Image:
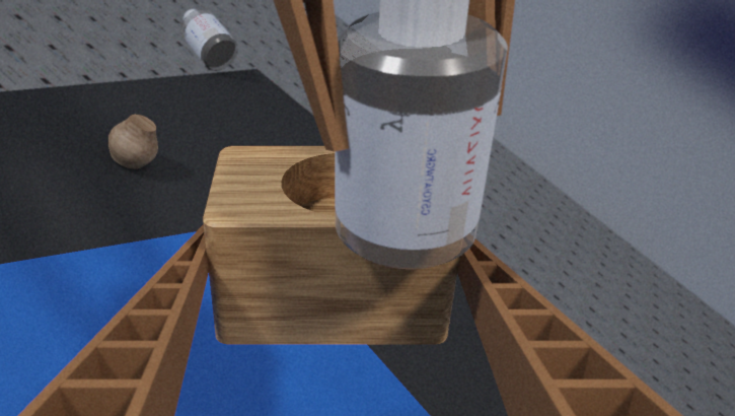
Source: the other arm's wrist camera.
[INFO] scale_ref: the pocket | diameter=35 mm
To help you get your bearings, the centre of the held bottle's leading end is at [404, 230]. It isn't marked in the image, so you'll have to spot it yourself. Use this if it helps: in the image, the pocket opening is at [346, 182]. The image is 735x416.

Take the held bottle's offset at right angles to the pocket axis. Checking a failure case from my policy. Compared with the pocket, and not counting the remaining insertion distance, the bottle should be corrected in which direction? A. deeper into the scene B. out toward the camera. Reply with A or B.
A

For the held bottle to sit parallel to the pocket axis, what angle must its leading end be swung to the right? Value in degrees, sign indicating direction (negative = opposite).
-0.8

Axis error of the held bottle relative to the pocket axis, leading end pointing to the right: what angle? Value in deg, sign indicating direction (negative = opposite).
0.8

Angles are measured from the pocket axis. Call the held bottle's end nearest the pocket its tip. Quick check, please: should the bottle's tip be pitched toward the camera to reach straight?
Yes
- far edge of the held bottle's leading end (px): [404, 197]
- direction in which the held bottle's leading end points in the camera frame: [0.02, 0.80, 0.61]
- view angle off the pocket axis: 61.1°
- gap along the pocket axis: 3.1 mm
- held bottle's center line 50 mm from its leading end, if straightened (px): [426, 6]
